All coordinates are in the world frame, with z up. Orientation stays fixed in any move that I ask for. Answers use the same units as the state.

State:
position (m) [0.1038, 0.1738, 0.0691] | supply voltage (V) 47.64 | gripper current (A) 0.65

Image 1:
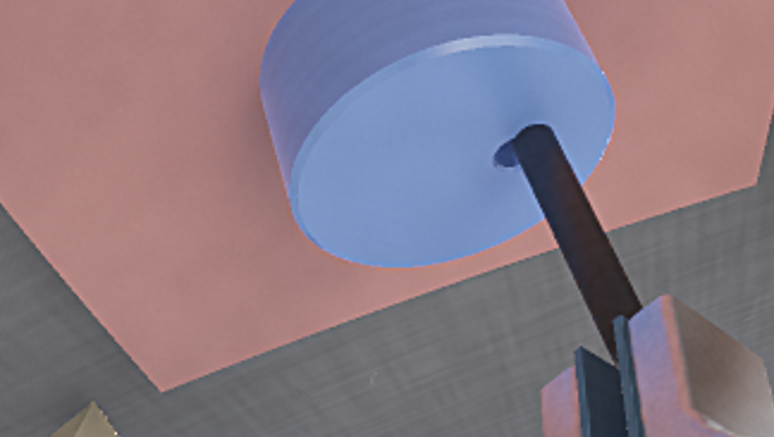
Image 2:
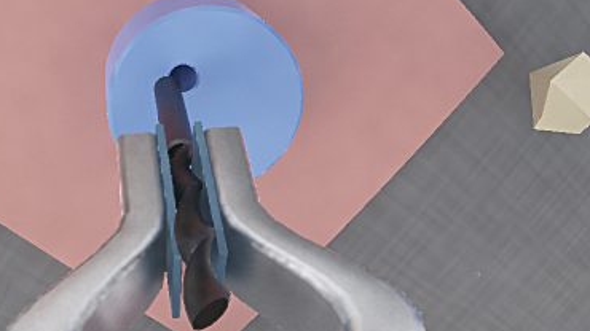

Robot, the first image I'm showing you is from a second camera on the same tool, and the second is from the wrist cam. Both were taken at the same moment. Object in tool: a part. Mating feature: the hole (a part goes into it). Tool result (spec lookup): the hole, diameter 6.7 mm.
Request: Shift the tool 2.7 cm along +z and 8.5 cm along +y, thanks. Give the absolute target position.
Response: [0.1038, 0.2588, 0.0961]
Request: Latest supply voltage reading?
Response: 47.64 V
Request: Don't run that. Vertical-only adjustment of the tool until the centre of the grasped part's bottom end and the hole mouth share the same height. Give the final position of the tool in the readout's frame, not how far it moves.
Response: [0.1038, 0.1738, 0.0684]
